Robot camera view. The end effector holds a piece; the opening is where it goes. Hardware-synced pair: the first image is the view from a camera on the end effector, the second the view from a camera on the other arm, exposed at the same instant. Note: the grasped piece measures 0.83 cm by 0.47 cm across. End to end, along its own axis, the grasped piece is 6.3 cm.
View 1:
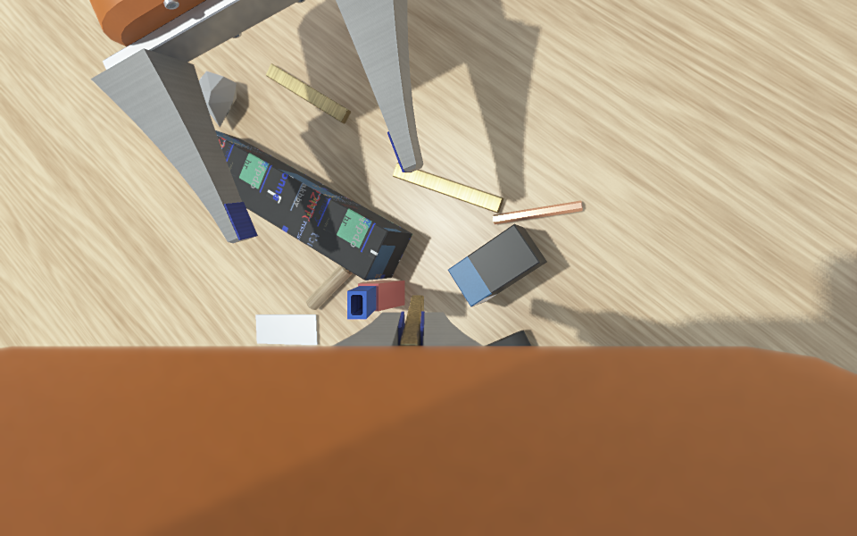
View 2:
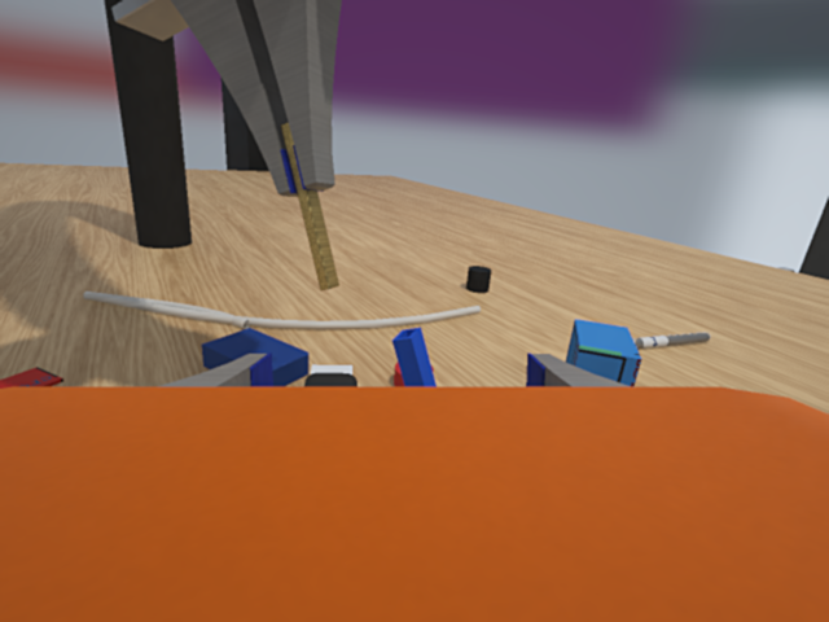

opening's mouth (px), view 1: (356, 305)
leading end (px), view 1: (417, 306)
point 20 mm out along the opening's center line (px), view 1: (348, 310)
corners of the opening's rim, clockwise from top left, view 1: (350, 294), (362, 294), (362, 315), (350, 315)
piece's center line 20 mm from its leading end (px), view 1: (415, 319)
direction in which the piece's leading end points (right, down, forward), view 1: [0.01, -0.13, 0.99]
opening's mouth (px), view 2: (406, 333)
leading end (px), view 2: (330, 288)
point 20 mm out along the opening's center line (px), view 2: (393, 284)
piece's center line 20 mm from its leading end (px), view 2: (318, 238)
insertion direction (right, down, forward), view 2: [0.25, 0.94, 0.24]
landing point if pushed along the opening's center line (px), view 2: (347, 343)
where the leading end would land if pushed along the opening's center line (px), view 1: (419, 300)
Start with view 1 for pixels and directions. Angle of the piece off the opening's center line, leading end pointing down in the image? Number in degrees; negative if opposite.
-6
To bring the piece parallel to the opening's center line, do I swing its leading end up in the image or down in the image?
down
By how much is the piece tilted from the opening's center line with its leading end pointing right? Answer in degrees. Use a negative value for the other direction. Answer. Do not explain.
1
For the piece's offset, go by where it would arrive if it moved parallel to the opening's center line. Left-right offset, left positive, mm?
-26 mm
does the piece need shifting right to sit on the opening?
no
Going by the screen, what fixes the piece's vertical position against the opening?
Bring it lower
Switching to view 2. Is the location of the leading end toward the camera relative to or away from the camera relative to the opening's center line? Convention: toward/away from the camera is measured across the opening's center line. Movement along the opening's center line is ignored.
away
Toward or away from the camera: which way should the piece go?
Toward the camera
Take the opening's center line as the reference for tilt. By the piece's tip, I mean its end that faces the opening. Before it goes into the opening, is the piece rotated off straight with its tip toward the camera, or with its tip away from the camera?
It's rotated with its tip toward the camera.
